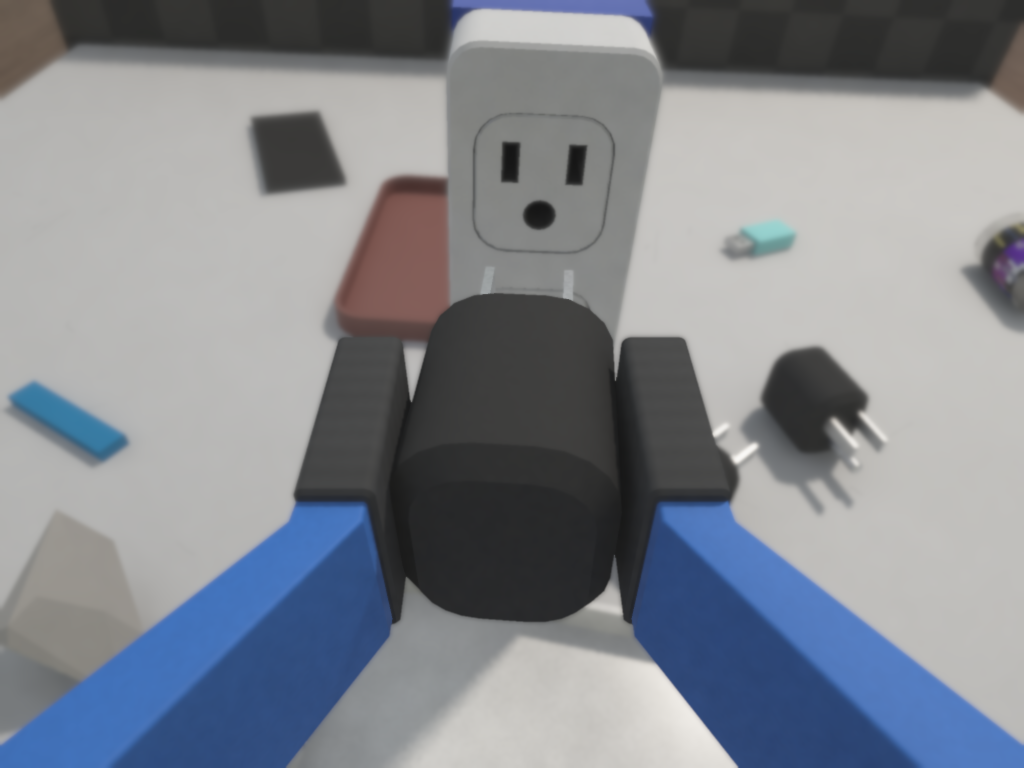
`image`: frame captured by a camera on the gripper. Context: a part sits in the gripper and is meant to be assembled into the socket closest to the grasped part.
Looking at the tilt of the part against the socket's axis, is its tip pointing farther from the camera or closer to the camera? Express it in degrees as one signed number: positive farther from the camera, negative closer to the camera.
1

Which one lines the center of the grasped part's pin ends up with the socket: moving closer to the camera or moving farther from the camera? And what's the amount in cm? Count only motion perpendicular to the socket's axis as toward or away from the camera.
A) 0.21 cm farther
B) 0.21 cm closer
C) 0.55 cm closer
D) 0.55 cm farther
C

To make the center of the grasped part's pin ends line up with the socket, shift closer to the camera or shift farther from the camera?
Closer

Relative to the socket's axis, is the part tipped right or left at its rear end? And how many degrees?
Left, 4 degrees

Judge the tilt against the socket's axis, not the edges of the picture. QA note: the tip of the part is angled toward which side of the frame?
Right

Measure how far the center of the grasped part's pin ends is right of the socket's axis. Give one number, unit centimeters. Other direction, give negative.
-0.33

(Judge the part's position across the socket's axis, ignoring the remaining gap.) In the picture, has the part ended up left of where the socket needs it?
Yes

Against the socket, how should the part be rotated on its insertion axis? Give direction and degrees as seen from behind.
Clockwise 3°

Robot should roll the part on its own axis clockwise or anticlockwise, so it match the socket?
clockwise

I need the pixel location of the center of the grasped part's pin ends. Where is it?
(528, 309)

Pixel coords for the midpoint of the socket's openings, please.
(541, 188)

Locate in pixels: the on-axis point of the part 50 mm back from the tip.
(502, 559)

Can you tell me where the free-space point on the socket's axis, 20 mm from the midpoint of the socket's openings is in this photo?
(544, 241)

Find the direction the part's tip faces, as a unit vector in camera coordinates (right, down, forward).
[0.08, -0.66, 0.75]

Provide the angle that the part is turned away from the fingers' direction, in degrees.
5 degrees

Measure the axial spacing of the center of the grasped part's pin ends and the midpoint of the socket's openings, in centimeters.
3.23 cm

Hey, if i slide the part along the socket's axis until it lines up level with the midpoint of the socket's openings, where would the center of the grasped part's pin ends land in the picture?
(525, 214)
